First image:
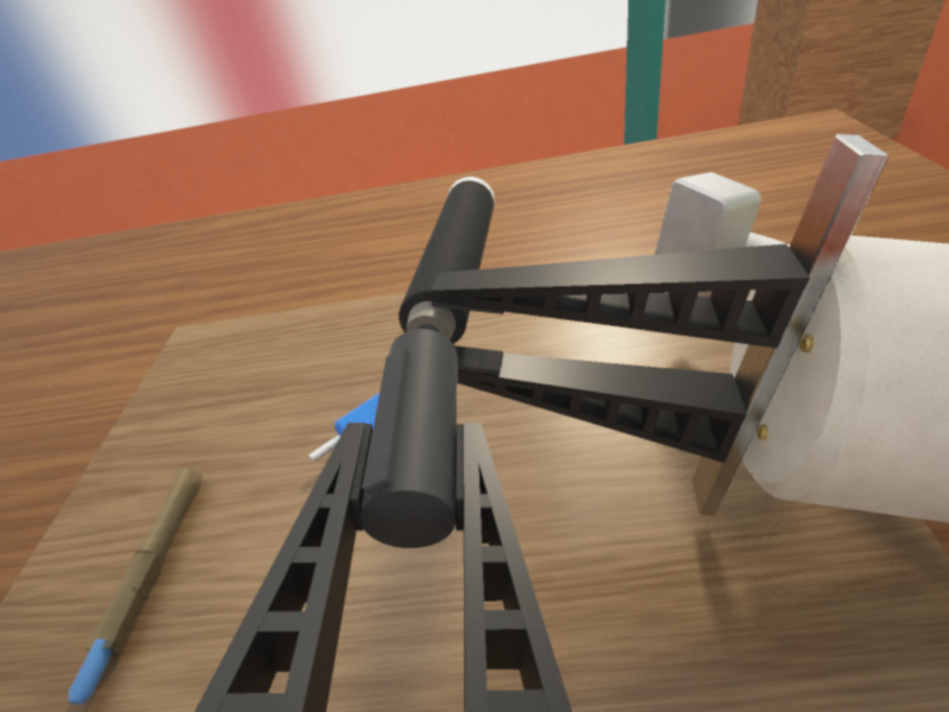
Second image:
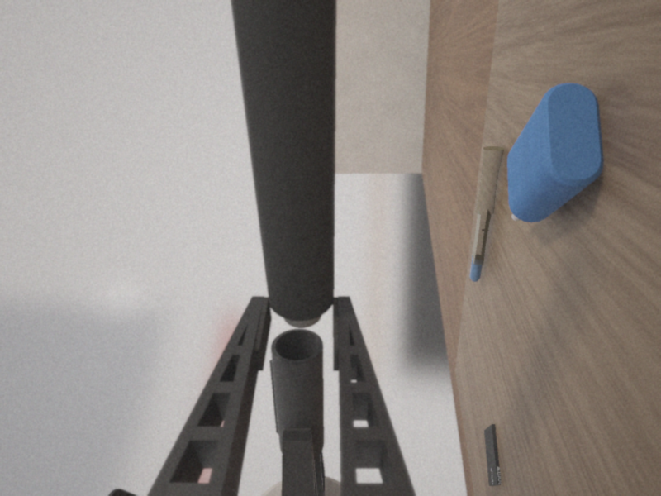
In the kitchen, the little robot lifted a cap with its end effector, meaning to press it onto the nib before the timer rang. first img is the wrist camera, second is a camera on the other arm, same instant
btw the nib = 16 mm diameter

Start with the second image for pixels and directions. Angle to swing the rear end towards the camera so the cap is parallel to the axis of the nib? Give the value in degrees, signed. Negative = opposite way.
-8

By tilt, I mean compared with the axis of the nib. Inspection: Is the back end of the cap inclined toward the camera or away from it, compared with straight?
The back end is inclined 8° toward the camera.

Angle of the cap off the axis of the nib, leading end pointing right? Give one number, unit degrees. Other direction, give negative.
1

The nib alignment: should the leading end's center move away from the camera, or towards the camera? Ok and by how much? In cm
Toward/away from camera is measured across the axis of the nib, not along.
0.11 cm away

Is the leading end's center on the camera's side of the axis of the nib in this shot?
yes

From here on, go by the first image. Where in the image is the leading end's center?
[423, 356]

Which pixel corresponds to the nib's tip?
[425, 343]

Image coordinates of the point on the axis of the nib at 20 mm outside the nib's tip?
[411, 383]

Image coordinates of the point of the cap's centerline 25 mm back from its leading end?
[417, 414]

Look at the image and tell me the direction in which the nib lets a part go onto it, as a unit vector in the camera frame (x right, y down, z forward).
[0.12, -0.60, 0.79]

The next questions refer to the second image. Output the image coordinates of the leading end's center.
[297, 344]

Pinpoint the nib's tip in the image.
[303, 323]

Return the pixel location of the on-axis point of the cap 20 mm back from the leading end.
[299, 382]

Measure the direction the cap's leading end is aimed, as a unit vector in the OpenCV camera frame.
[0.00, -0.89, -0.45]

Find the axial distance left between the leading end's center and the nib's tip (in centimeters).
1.03

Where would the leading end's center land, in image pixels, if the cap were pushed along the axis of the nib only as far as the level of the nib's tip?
[295, 326]

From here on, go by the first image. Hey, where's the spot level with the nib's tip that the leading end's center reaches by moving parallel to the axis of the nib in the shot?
[429, 336]
